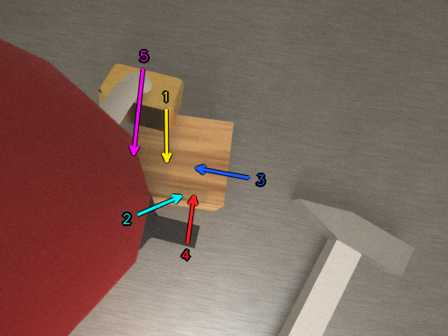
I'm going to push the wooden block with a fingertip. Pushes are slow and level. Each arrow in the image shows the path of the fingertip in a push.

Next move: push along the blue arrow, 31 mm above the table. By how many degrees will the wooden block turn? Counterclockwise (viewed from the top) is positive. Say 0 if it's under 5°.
0

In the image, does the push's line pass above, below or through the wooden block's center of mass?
Through it

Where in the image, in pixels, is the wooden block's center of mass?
(179, 165)
